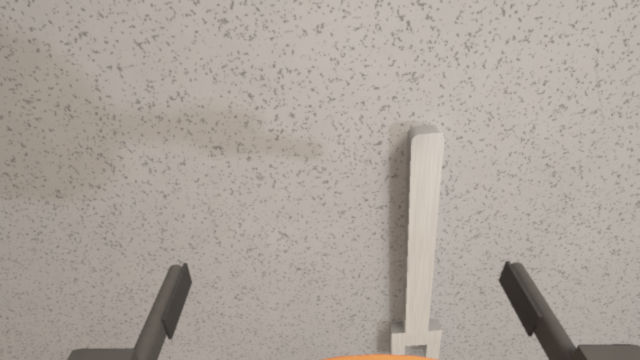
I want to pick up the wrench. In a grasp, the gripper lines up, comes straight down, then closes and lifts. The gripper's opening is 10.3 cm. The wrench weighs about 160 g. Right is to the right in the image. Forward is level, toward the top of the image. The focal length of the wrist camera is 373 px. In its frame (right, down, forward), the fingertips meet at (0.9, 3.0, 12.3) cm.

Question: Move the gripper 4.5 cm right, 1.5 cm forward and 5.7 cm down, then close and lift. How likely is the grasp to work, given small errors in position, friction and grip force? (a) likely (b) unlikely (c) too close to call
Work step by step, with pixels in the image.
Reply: Open fingertips: (323, 149) and (557, 149)
Their height above the table: 0.2 cm
Way in: clear.
The fingers overlap it by 0.6 cm from their tips.
Width at the pads: 1.3 cm
Once gripped, the pads press on it head-on.
Weight: about 160 g
Center of mass: (417, 277), 7.8 cm horizontally from the middle of where it's gripped
The pads can hold that.
Answer: a

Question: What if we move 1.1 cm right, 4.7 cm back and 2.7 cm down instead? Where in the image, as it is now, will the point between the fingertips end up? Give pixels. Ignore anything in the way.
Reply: (362, 299)

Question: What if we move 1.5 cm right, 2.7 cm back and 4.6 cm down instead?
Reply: (368, 238)
